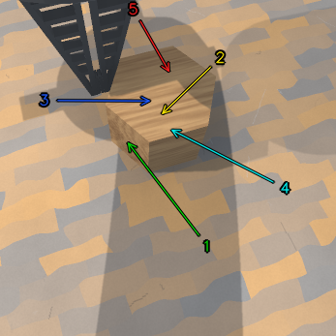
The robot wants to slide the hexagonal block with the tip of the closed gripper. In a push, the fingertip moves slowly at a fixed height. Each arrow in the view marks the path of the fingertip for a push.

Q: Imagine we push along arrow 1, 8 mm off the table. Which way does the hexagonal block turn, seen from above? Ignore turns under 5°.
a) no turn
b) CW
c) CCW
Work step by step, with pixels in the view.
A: The push goes from (198, 235) to (128, 143).
In the view, it goes mostly up.
The center of mass is at (159, 110). Projected to the push's height, it's at (159, 121).
The push's line passes left of the center of mass.
Pushing up, left of the center of mass, turns it clockwise.
Answer: b
